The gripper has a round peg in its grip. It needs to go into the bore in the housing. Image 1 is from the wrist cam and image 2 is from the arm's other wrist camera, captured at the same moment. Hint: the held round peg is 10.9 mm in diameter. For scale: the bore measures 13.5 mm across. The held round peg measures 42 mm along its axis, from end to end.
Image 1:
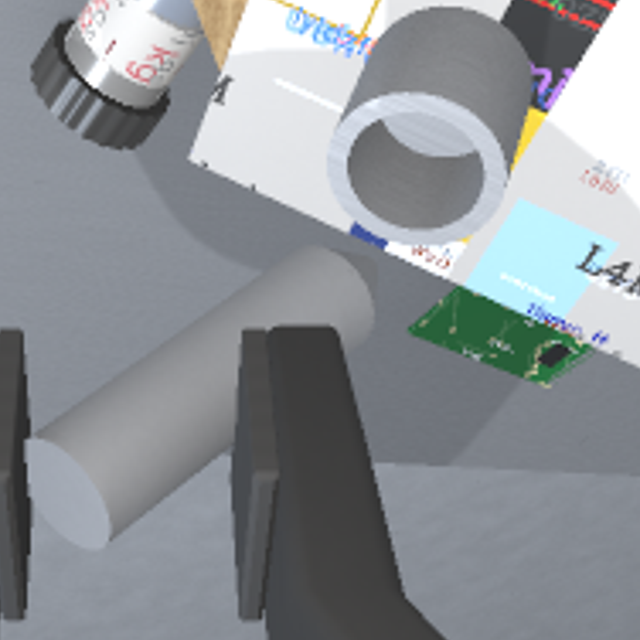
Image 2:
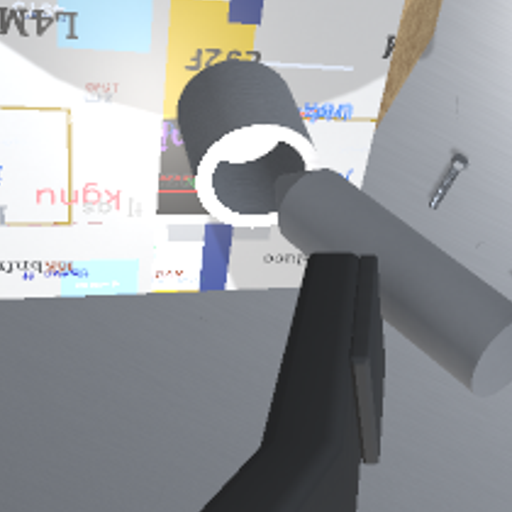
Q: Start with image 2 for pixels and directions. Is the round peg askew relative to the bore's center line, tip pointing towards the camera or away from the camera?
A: towards

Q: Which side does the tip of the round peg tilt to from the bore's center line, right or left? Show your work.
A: Tip at (281, 182)
30 mm back along its center line: (436, 303)
If it were straight, that would be at (341, 342)
The difference has a component of 104.0 px right
At about 8.65 px/mm, that's 104.0 / 8.65 = 12.0 mm
Its back end leans asin(12.0 / 30) = 24° that way, so its tip points left
Final answer: left

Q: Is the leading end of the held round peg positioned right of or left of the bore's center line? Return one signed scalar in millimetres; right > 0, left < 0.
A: 2.5

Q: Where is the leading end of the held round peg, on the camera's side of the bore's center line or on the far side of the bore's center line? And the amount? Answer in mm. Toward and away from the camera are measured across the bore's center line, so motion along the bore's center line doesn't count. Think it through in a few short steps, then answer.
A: Image 2: tip at (281, 182), bore at (259, 178)
Image 1: tip at (369, 266), bore at (414, 173)
Let g be the gap along the axis, d the offset away from image 2's camera, and s the offset to the right in image 2
s ≈ 2.5 mm
In image 2 it looks 1.4 mm out along the axis: 0.62 g + 0.78 d - 0.01 s = 1.4
In image 1 it looks 9.7 mm out along the axis: 0.58 g - 0.78 d + 0.23 s = 9.7
Solving: g = 8.8 mm, d = -5.2 mm
Final answer: camera's side, 5.2 mm

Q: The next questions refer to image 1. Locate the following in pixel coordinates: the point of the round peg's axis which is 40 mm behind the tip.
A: (76, 484)

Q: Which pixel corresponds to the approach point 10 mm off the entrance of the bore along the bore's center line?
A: (392, 233)

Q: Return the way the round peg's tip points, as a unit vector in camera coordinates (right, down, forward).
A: [0.69, -0.52, 0.50]

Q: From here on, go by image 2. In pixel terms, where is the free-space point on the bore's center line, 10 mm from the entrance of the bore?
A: (275, 222)

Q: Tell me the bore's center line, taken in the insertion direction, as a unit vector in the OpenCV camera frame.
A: [-0.34, -0.71, 0.62]

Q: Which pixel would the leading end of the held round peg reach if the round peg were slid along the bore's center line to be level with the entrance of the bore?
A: (266, 144)

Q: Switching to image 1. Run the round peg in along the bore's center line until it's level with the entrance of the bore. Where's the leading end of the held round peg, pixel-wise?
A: (388, 214)

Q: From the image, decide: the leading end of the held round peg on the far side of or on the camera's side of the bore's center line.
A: far side
